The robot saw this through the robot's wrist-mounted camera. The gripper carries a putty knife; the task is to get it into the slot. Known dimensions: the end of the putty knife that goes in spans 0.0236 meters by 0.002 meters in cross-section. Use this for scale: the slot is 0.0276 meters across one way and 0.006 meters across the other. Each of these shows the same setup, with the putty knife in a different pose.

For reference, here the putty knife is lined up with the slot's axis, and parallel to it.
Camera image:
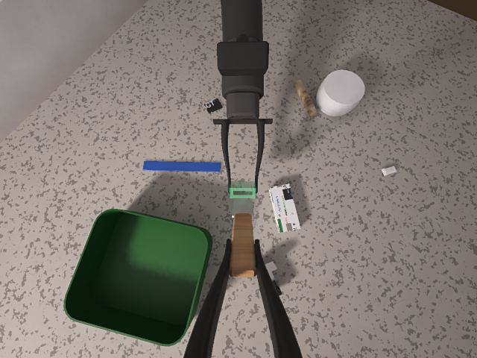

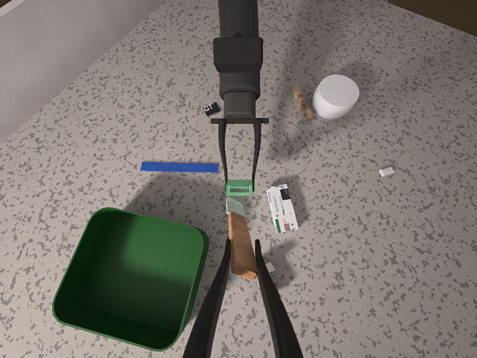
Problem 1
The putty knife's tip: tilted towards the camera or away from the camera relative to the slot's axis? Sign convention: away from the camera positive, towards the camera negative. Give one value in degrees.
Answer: -2.4

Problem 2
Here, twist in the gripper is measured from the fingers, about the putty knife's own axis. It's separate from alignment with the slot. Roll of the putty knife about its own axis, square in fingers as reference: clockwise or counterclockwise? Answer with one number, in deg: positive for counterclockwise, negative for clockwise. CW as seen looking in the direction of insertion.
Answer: -28.6

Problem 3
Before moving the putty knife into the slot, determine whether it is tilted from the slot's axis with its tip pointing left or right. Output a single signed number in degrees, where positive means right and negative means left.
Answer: -5.9

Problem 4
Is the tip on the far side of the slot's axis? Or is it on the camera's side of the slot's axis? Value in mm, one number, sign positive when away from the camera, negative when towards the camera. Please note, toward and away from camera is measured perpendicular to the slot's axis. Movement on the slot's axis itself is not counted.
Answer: 7.2
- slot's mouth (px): [239, 190]
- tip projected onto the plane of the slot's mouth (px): [235, 194]

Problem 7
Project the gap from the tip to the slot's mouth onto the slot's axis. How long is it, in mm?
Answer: Hard to tell from this far: roughly 13 to 41 mm. A closer look would settle it.

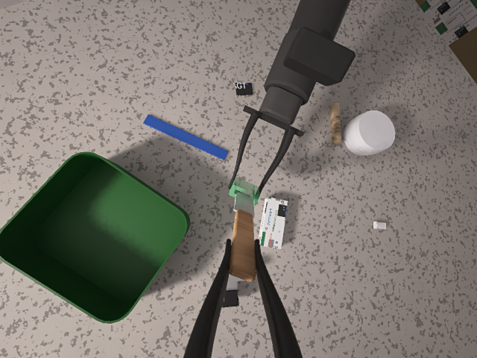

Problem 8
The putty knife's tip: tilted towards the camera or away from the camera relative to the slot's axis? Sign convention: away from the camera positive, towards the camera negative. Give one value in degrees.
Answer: -0.3

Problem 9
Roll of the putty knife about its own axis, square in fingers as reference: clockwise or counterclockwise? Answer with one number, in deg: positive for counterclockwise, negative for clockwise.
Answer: -23.6

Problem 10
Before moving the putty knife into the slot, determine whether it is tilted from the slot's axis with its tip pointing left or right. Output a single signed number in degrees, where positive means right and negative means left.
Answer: 0.0

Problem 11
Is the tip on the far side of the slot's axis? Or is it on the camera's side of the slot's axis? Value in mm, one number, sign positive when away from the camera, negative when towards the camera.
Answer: -0.2
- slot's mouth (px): [244, 195]
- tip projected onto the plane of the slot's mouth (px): [244, 195]

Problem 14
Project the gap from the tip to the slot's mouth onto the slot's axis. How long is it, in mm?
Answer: Hard to tell from this far: roughly 0 to 17 mm. A closer look would settle it.

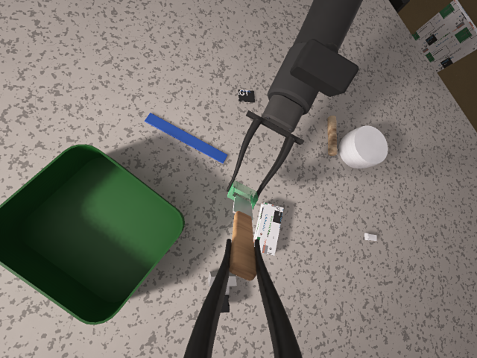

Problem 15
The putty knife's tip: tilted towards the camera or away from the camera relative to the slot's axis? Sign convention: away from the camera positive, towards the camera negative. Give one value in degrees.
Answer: -0.2

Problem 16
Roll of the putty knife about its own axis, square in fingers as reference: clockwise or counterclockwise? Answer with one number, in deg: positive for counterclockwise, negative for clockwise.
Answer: -27.6

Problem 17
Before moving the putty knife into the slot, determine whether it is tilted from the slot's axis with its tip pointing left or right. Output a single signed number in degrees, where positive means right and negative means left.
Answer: 0.0

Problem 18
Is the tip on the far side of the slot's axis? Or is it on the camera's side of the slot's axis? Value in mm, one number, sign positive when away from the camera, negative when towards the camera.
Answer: 0.7
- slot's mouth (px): [242, 198]
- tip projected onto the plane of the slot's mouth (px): [242, 198]

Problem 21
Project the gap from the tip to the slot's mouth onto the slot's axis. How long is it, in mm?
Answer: Hard to tell from this far: roughly 0 to 16 mm. A closer look would settle it.

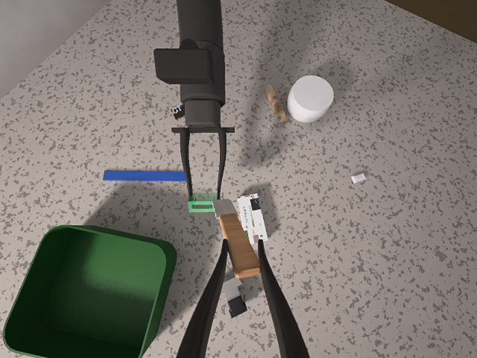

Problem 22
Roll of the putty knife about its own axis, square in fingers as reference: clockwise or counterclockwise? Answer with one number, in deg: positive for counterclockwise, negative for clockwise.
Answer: 0.0

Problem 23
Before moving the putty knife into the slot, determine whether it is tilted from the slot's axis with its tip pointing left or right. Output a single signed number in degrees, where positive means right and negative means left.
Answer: -11.4

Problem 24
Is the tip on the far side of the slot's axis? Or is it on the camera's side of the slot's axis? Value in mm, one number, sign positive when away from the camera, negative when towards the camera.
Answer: -20.0
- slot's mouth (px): [202, 206]
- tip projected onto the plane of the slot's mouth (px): [221, 197]

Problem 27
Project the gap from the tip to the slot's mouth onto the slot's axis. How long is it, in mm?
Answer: Hard to tell from this far: roughly 0 to 25 mm. A closer look would settle it.
